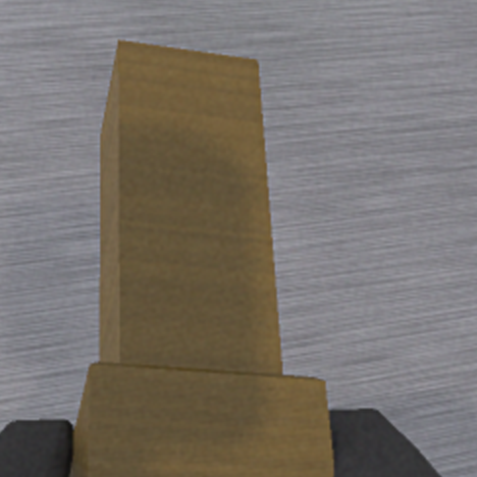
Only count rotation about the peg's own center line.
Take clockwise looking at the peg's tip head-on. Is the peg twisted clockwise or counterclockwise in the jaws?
Counterclockwise

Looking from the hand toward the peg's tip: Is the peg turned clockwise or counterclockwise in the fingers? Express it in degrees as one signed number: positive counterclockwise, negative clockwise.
-11.8

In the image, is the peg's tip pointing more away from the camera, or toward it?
Away
